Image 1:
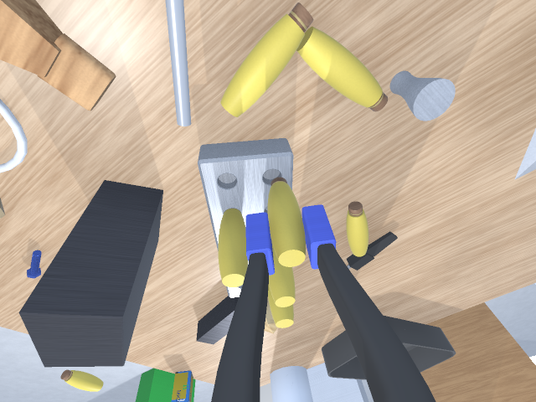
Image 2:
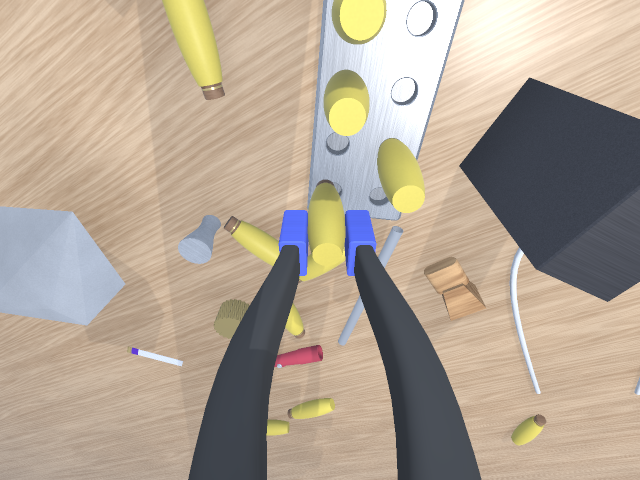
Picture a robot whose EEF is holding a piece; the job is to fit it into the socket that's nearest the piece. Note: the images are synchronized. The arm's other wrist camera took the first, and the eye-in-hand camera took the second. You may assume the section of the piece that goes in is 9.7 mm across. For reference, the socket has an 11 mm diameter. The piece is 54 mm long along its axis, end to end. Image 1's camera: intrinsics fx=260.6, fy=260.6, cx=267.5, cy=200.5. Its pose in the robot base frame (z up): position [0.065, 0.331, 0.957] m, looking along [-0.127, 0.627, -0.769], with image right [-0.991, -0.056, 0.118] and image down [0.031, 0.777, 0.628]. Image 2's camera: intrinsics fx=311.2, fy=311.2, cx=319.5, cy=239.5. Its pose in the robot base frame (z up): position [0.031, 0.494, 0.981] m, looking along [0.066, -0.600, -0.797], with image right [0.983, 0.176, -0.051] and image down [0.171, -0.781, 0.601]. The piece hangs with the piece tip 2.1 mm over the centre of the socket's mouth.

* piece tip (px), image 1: (278, 183)
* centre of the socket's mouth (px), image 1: (272, 177)
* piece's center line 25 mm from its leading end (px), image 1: (283, 212)
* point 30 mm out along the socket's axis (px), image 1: (280, 211)
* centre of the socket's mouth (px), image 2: (331, 191)
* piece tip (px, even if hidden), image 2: (325, 187)
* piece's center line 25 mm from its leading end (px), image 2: (326, 213)
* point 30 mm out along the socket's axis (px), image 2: (330, 223)
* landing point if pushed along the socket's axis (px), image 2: (325, 185)
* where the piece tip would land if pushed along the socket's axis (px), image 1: (278, 181)
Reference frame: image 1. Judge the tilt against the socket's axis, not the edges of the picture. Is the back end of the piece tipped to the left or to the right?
left
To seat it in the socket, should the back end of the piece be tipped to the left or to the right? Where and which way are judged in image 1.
right
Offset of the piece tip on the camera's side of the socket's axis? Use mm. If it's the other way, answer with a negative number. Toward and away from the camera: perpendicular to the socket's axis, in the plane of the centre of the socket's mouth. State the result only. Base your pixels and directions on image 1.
-3.9
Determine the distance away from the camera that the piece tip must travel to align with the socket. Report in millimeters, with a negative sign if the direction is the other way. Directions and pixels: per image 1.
-3.9
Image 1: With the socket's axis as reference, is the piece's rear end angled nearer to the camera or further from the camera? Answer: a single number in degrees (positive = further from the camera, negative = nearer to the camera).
-1
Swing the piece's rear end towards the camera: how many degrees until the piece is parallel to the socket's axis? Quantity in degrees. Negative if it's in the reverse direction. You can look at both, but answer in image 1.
-1
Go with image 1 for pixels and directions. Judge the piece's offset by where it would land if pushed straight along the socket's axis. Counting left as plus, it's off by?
-2.9 mm
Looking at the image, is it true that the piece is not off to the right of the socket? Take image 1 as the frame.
No
